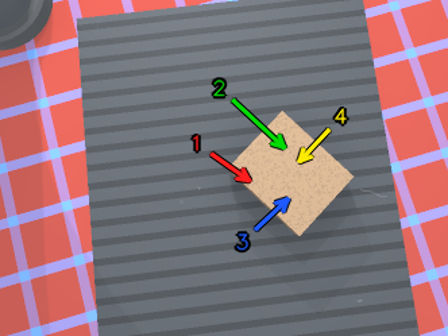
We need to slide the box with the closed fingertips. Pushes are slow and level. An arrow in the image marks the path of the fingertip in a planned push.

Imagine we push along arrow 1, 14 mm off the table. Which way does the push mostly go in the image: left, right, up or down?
right

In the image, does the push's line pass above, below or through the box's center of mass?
Below it

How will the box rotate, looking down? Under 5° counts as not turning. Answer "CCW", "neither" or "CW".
CCW
